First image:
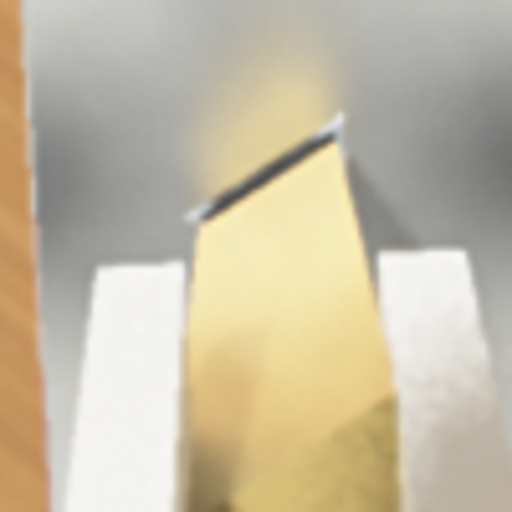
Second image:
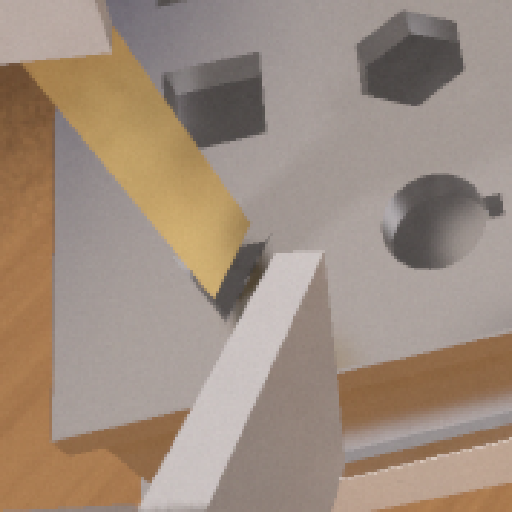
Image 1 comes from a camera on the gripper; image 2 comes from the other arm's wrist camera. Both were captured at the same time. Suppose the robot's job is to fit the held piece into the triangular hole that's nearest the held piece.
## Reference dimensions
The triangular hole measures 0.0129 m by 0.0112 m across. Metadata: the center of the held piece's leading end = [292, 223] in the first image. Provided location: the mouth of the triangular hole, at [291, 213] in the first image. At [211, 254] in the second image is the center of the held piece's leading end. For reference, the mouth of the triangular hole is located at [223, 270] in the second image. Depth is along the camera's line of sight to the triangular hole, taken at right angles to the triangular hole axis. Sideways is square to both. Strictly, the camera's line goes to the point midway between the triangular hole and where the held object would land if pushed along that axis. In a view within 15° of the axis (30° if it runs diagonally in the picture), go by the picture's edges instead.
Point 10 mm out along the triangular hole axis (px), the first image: [293, 235]
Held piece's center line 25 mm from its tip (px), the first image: [298, 284]
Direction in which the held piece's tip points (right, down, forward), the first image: [-0.03, -0.06, 1.00]
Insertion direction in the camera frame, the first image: [-0.03, -0.06, 1.00]
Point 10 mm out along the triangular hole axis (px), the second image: [200, 240]
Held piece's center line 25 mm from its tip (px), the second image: [147, 172]
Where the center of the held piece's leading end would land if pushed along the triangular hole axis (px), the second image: [223, 270]
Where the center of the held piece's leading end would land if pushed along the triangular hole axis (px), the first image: [292, 212]

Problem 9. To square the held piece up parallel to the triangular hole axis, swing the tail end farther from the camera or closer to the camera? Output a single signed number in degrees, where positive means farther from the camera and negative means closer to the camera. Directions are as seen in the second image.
0

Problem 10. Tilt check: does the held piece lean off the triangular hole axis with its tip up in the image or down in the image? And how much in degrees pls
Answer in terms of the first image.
0 deg
